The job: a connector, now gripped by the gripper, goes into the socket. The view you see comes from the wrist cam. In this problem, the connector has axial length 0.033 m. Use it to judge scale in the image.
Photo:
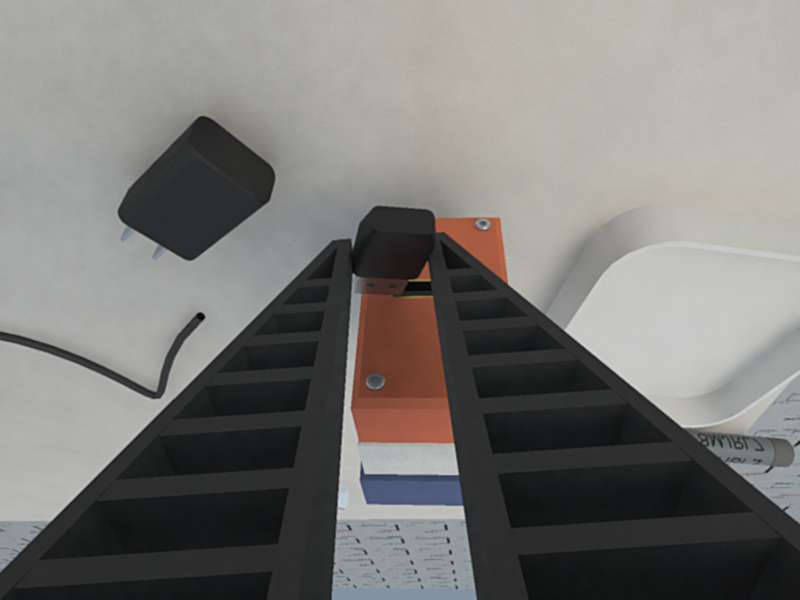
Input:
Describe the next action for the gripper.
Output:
Tilt the connector's back end 13° to the left and 17° away from the viewer, pivoting on its tip. Twist it 5° clockwise, as seen from its back end. Shift the connector 10.0 mm to the right and 1.0 mm away from the viewer. Then slide it straight in.

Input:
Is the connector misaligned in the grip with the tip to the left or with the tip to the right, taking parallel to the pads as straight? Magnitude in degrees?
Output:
Left, 13°

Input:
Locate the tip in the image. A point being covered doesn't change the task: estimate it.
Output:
x=377, y=286

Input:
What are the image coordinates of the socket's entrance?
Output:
x=417, y=288

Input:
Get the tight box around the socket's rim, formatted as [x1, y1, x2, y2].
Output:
[392, 280, 441, 296]

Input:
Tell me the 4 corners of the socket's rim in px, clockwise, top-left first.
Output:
x=393, y=281, x=441, y=280, x=441, y=296, x=392, y=296

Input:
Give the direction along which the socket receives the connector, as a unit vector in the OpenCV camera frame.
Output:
[0.05, 0.62, 0.78]

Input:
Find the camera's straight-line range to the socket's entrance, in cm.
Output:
13.8 cm

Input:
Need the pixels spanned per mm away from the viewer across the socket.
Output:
3.0

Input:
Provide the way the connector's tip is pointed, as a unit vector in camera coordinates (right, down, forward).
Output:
[-0.19, 0.38, 0.90]

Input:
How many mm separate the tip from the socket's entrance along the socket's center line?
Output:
3.2 mm

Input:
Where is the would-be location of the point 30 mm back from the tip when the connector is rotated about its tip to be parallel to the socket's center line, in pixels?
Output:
x=366, y=193

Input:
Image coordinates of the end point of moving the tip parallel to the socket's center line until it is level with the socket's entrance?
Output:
x=378, y=294

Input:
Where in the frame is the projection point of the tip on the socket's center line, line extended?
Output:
x=416, y=280
